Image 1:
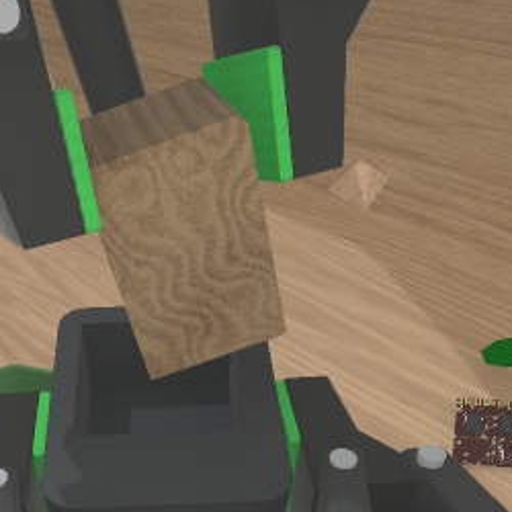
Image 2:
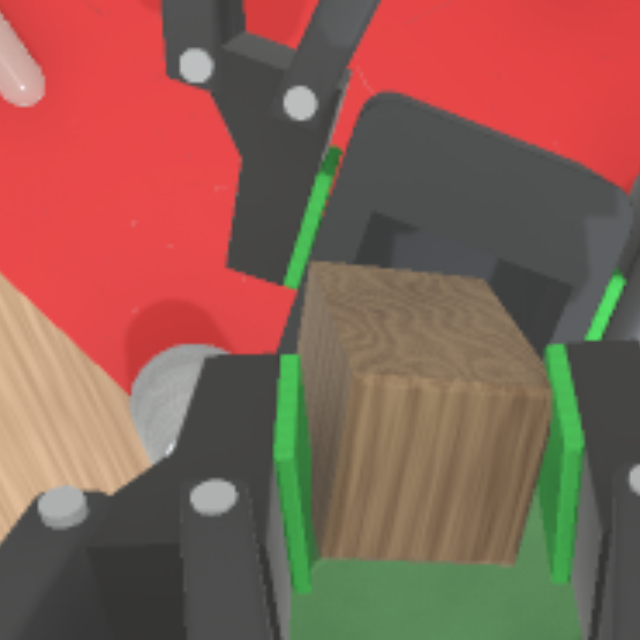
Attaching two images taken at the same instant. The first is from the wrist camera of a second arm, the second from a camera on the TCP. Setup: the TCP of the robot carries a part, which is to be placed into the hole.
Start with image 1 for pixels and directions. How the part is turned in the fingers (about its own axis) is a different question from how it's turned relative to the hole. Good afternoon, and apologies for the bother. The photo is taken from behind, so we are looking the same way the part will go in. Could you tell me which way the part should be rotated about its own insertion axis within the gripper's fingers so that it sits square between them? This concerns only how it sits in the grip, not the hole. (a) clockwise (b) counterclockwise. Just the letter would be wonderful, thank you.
b
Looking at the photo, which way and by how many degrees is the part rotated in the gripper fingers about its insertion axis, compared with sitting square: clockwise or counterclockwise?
clockwise, 12.3°
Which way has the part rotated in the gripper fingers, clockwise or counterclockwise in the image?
Clockwise
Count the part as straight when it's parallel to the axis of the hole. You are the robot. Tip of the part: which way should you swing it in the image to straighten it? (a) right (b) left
b
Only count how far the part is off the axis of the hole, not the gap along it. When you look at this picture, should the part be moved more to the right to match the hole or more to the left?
left
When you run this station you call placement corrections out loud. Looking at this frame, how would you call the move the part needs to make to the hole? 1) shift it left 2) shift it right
1
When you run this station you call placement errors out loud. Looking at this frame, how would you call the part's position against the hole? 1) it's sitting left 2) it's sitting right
2
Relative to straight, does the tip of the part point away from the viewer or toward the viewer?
toward
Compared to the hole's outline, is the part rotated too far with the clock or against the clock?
against
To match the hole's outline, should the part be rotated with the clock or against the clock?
with
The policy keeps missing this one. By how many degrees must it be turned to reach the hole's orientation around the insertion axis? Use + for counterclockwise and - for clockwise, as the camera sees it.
-11.1°
